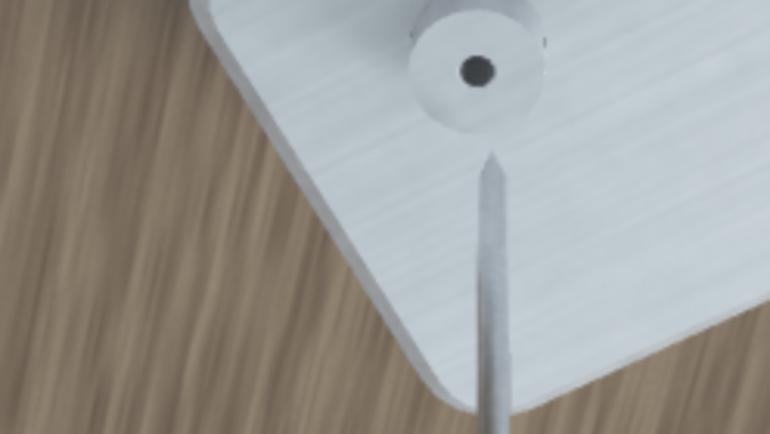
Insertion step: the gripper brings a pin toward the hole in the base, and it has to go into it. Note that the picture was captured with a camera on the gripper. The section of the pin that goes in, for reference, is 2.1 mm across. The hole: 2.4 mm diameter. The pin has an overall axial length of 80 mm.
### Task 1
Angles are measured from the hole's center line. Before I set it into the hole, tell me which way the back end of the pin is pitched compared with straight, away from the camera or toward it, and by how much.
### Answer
Away from the camera by 9.2°
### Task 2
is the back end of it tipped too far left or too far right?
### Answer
right
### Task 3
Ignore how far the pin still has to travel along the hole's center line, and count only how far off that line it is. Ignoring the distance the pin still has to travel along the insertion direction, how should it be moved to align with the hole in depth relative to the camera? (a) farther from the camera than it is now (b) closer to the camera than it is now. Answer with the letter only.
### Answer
b
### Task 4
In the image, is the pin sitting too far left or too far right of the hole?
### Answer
Right
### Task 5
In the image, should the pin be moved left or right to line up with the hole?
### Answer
Left
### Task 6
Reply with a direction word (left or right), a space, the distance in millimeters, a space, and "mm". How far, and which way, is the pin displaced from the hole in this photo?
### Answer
right 1 mm
